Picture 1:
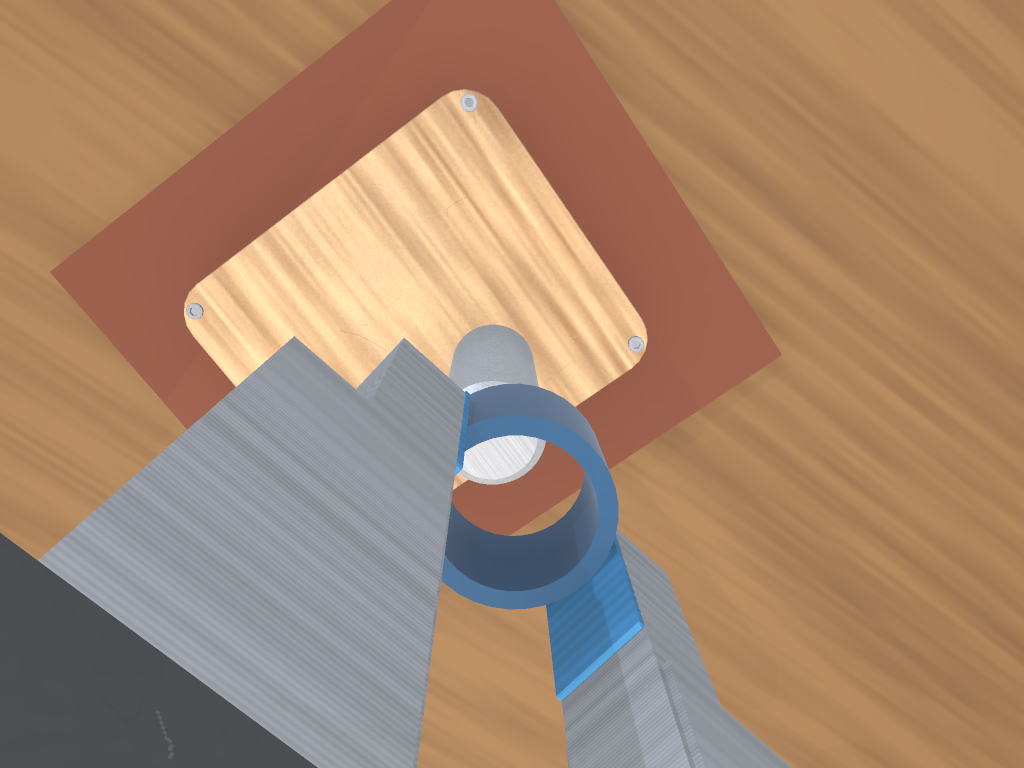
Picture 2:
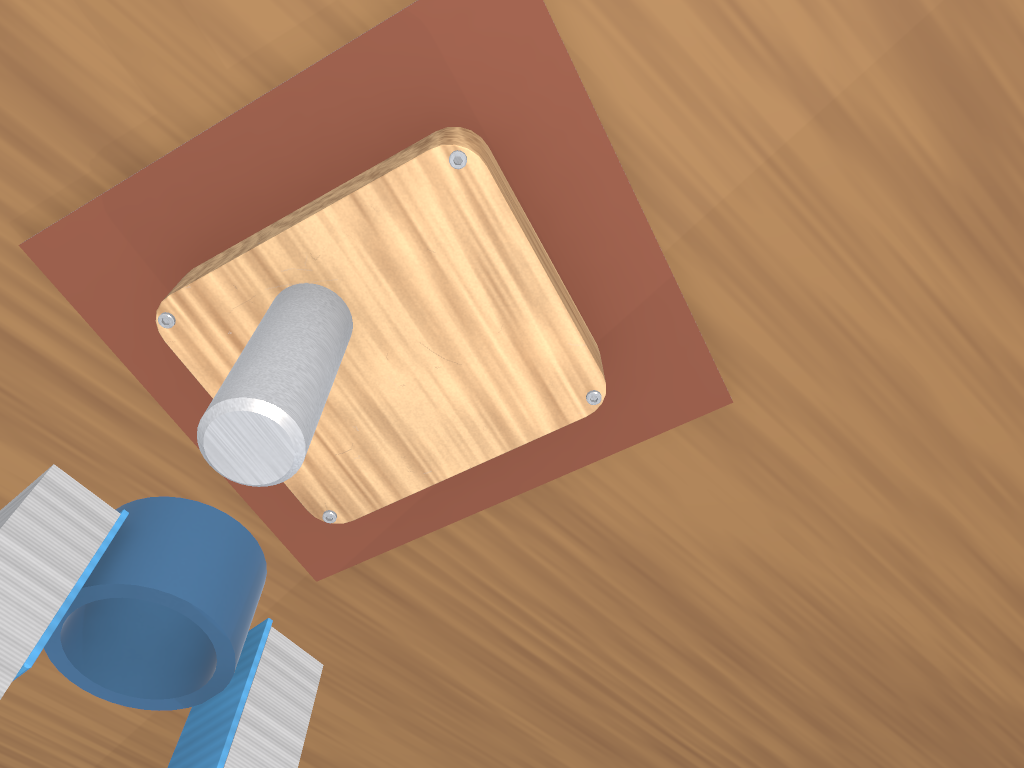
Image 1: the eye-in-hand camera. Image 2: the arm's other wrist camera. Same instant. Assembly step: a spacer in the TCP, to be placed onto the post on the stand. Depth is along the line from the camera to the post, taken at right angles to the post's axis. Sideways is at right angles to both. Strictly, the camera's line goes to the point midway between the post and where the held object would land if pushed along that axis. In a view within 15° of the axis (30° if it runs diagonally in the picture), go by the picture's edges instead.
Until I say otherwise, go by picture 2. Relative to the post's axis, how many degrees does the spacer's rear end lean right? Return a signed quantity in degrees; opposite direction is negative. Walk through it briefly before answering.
Leading end at (182, 559)
20 mm back along its center line: (141, 647)
If it were straight, that would be at (139, 643)
The difference has a component of 2.9 px right
At about 6.38 px/mm, that's 2.9 / 6.38 = 0.5 mm
Its rear end leans asin(0.5 / 20) = 1° that way, so its leading end points left
So: 1

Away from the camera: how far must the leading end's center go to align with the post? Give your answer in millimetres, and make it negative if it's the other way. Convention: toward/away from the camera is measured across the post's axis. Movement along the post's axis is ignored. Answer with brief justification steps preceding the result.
Picture 2: leading end at (182, 559), post at (249, 448)
Picture 1: leading end at (513, 469), post at (492, 436)
Let g be the gap along the axis, d the offset away from picture 2's camera, and s the offset to the right in picture 2
s ≈ -1.9 mm
In picture 2 it looks 23.1 mm out along the axis: 0.62 g + 0.78 d + 0.01 s = 23.1
In picture 1 it looks 5.6 mm out along the axis: 0.33 g - 0.88 d - 0.35 s = 5.6
Solving: g = 30.1 mm, d = 5.7 mm
So: -5.7

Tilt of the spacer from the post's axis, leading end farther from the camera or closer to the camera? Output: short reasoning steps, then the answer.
Leading end at (182, 559)
20 mm back along its center line: (141, 647)
If it were straight, that would be at (139, 643)
The difference has a component of 2.9 px farther from the camera
At about 4.18 px/mm, that's 2.9 / 4.18 = 0.7 mm
Its rear end leans asin(0.7 / 20) = 2° that way, so its leading end points closer to the camera
So: closer
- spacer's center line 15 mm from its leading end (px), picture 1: (514, 501)
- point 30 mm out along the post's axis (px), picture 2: (203, 542)
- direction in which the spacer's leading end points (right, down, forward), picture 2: [0.00, -0.54, 0.84]
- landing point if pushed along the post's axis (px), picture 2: (231, 463)
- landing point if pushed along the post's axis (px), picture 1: (510, 416)
